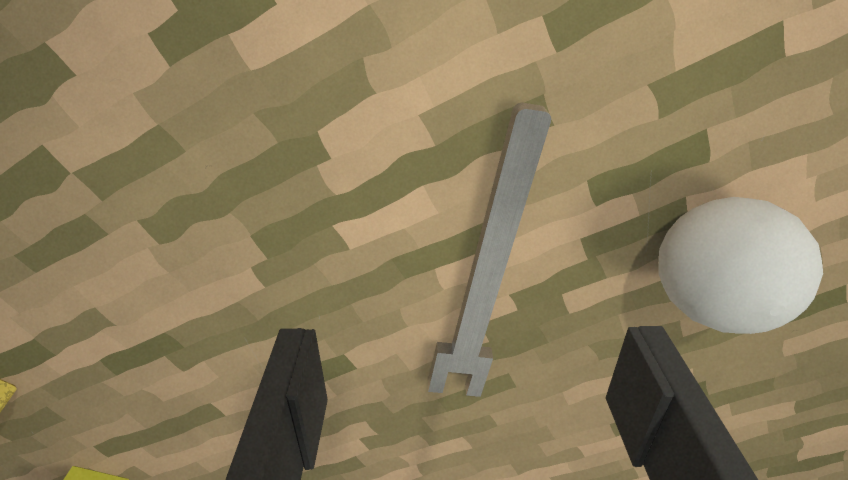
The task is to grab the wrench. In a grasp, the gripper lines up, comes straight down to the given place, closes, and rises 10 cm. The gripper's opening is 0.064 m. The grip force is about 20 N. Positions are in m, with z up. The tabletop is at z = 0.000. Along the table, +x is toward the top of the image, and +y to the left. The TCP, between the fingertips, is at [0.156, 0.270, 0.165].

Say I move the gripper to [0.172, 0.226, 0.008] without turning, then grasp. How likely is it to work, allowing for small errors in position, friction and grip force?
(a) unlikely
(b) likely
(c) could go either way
a

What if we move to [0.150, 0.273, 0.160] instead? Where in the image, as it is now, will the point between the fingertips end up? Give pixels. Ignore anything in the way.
[453, 361]
